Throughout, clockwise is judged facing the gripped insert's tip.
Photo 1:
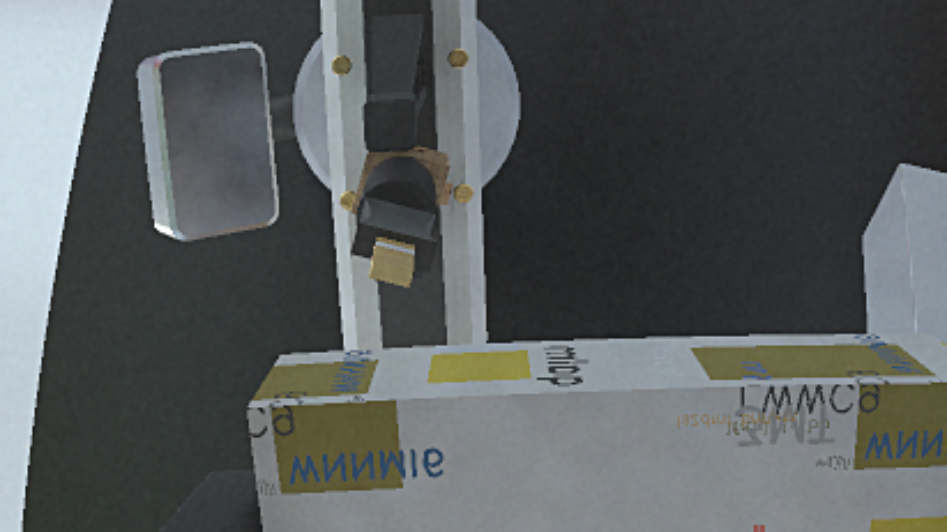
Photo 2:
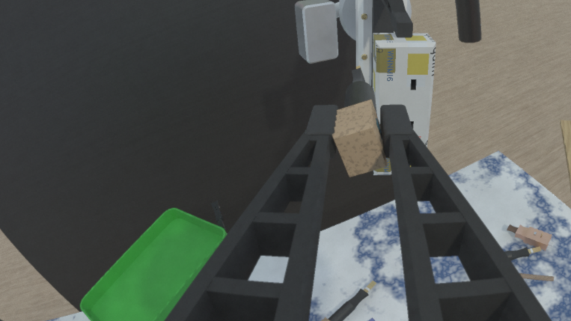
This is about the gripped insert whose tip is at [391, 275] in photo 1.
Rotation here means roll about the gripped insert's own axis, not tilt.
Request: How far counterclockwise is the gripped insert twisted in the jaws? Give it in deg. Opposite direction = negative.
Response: -18.3
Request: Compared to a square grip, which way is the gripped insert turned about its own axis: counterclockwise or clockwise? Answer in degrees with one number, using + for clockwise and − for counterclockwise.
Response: 18.3
